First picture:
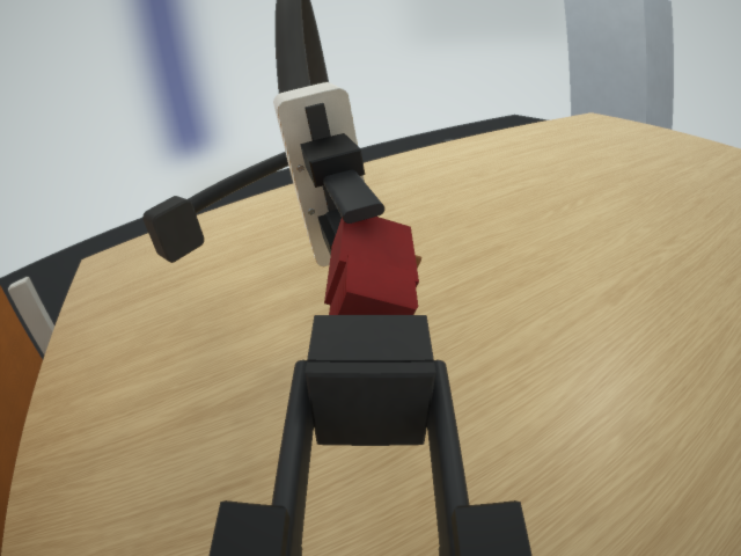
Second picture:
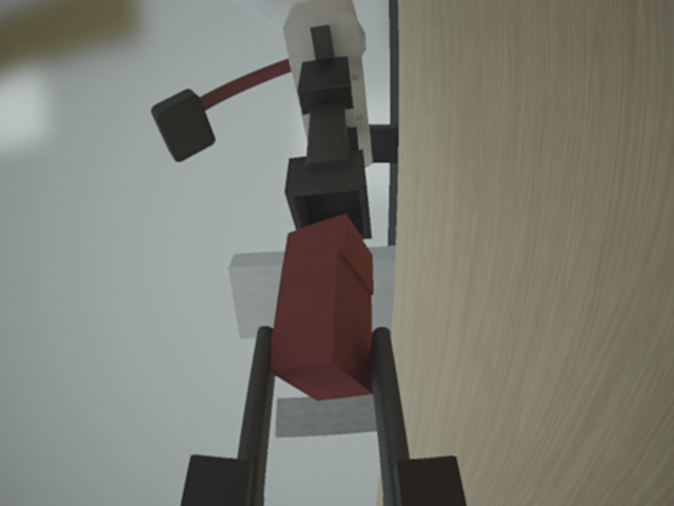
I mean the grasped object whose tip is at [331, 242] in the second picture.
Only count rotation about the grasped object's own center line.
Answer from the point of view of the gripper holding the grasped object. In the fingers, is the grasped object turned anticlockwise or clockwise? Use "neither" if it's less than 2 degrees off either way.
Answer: Anticlockwise
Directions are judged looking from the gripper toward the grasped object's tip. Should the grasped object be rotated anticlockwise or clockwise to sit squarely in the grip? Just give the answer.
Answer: Clockwise
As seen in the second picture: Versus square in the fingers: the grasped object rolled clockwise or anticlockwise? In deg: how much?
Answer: Anticlockwise, 28 degrees
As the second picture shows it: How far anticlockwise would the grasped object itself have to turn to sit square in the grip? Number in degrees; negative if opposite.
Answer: -28
